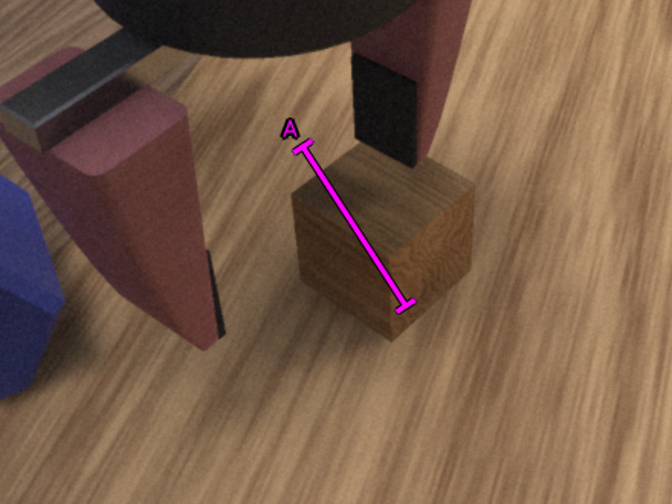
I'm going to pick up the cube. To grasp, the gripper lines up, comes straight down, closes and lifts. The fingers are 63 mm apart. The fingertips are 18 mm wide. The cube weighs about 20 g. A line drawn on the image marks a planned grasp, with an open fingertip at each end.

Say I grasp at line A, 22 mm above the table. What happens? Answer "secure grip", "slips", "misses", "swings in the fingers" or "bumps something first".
secure grip
